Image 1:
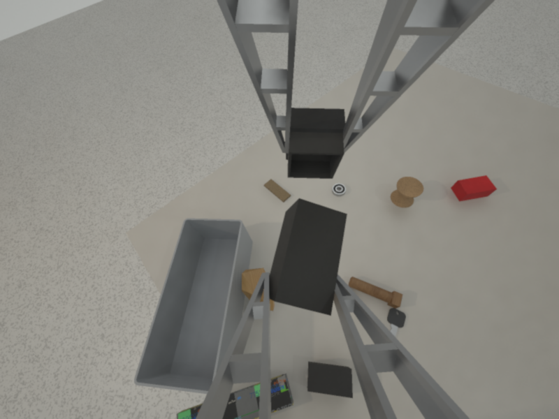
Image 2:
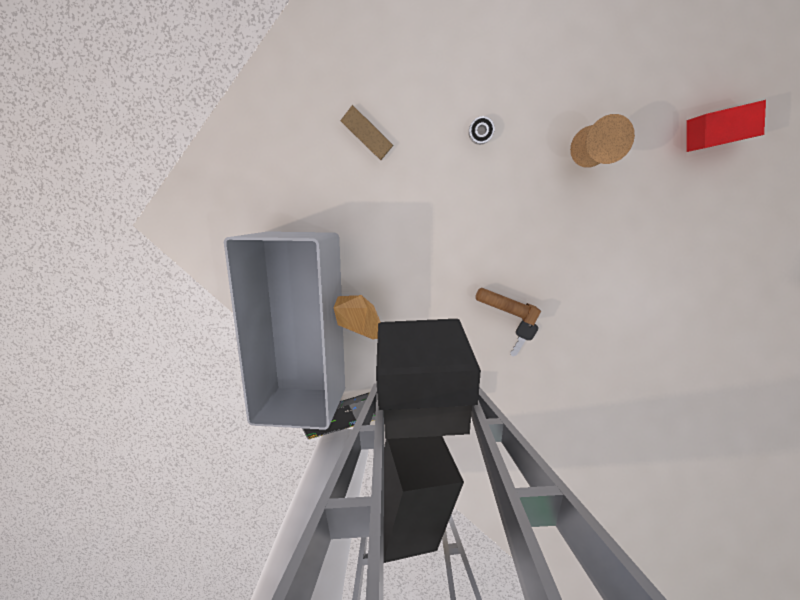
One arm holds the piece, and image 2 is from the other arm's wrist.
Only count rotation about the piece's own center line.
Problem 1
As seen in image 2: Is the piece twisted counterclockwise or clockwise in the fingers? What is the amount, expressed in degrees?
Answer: 14 deg counterclockwise

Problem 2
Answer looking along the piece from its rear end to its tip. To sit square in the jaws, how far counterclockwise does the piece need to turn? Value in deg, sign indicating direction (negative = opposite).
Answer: 14

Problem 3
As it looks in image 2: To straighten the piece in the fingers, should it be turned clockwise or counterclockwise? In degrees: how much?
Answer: 14 deg clockwise
